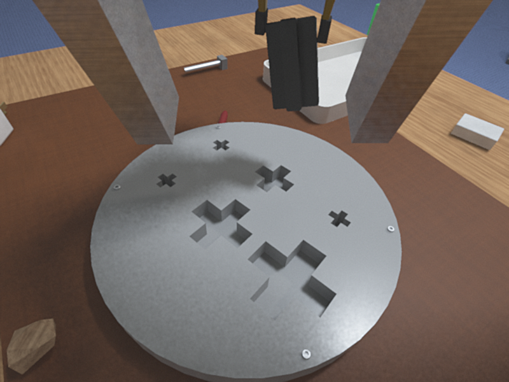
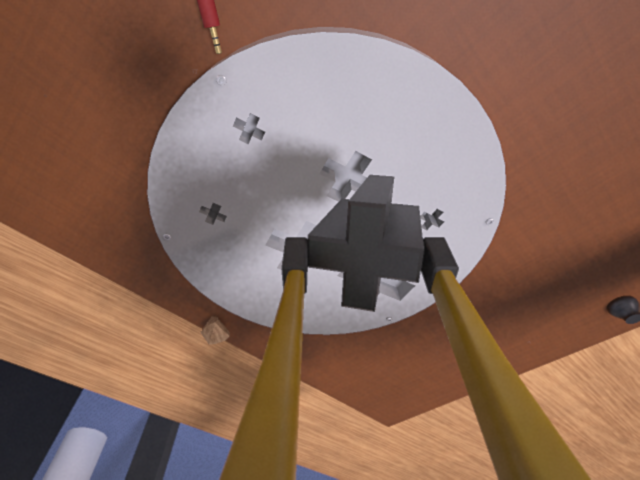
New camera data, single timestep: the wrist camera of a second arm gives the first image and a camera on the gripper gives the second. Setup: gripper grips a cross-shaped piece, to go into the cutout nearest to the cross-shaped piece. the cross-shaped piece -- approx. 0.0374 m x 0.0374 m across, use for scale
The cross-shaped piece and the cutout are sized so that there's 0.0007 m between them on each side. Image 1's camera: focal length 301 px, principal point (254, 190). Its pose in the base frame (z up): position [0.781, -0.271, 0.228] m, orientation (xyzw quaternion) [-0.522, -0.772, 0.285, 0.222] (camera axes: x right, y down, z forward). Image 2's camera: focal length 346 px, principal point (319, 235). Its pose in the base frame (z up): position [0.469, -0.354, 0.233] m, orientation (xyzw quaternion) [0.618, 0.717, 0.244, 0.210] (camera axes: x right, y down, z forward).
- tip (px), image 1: (296, 106)
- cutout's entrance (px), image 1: (274, 178)
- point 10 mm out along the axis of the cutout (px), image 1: (275, 170)
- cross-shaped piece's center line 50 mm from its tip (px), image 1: (292, 40)
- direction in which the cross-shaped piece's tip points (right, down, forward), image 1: [0.12, 0.90, 0.43]
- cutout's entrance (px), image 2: (348, 178)
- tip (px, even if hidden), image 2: (378, 213)
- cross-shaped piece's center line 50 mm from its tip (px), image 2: (366, 245)
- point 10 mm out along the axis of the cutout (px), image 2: (349, 185)
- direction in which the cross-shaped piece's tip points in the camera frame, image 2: [0.24, -0.30, 0.92]
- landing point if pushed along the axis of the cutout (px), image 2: (363, 153)
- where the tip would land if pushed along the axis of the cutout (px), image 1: (286, 167)

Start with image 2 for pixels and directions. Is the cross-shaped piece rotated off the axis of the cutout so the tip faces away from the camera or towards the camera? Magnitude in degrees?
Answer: away, 22 degrees

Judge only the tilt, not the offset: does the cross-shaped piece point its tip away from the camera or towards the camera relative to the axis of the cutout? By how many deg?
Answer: away, 22 degrees

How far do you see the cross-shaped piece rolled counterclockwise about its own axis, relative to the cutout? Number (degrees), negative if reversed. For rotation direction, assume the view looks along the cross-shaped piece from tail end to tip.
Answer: 28

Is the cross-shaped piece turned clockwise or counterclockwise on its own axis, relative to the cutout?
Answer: counterclockwise

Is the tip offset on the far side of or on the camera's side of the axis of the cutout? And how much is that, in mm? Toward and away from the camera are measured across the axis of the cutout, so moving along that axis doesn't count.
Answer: camera's side, 15.6 mm

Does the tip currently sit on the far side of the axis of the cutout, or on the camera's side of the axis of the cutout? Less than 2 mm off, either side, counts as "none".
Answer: camera's side

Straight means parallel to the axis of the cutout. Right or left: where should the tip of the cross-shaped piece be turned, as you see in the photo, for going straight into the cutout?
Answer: left

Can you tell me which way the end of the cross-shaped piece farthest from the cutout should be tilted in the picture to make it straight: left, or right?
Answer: Right
